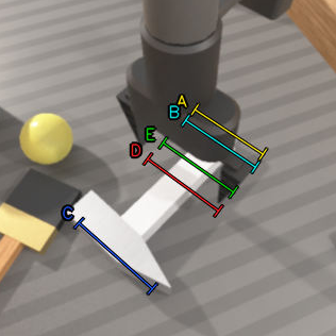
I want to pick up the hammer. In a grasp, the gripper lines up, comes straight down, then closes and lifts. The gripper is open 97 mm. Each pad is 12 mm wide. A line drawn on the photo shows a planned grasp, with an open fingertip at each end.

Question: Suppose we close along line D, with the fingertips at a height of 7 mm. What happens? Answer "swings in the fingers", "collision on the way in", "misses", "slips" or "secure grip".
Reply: swings in the fingers
